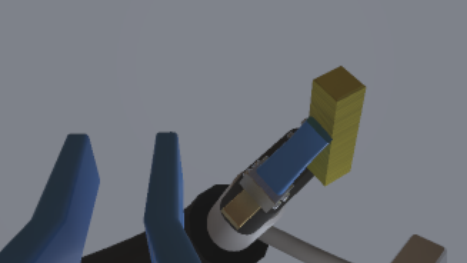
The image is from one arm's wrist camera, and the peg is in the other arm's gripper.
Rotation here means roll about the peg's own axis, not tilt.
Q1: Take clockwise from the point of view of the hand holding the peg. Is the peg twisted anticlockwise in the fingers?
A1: yes
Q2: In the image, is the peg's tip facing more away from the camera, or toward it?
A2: toward
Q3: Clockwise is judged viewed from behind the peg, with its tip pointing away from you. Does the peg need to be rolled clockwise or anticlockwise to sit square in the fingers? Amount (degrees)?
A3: 14° clockwise
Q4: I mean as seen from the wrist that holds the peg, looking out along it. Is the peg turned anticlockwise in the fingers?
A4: yes
